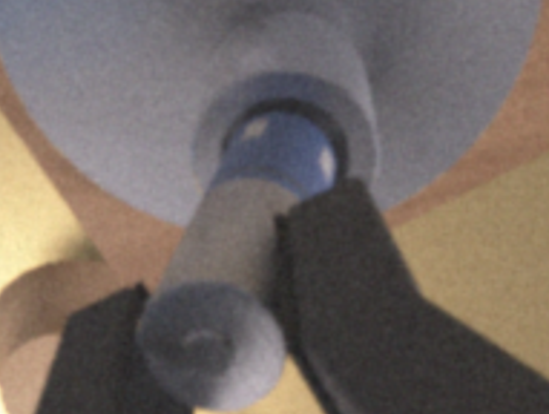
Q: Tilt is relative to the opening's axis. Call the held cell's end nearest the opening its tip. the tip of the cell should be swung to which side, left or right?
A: left
